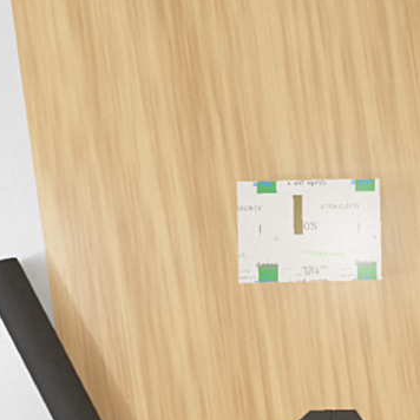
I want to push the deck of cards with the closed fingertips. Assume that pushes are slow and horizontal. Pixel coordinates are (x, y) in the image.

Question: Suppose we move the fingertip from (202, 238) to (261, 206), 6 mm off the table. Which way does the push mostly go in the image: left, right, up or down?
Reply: right

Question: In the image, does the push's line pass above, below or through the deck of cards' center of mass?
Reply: Above it

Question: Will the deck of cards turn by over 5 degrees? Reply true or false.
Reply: true
